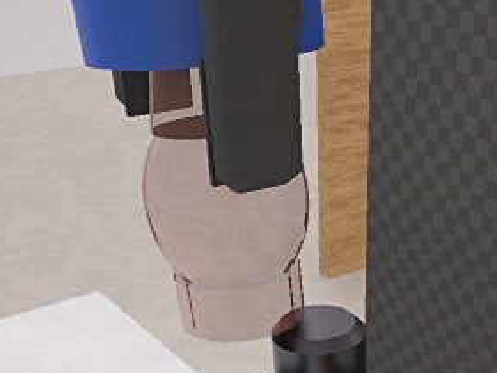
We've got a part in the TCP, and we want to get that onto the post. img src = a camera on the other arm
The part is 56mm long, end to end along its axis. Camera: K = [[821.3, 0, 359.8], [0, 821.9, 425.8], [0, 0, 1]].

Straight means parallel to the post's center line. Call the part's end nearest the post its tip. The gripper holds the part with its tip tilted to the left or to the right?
The tip is tilted to the right.
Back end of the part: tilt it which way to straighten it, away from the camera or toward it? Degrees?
Toward the camera, 4.4°
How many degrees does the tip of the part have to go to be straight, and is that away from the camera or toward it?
4.4°, away from the camera
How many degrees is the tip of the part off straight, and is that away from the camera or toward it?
4.4°, toward the camera
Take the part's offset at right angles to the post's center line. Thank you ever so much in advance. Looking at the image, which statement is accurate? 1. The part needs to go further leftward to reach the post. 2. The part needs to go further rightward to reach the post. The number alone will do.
2
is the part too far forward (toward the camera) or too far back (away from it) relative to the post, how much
too far back, 2 mm
